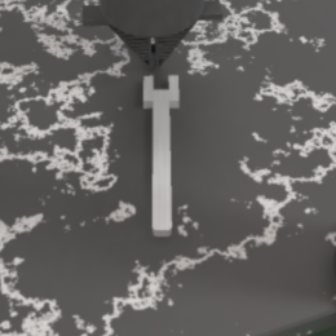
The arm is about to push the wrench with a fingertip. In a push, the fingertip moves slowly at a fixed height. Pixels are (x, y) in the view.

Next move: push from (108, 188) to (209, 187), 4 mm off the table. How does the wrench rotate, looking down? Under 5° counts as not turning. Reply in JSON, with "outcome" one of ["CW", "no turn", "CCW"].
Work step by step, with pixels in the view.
In the view, it goes mostly right.
The center of mass is at (161, 141).
The push's line passes below the center of mass.
Pushing right, below the center of mass, turns it counterclockwise.
Answer: {"outcome": "CCW"}
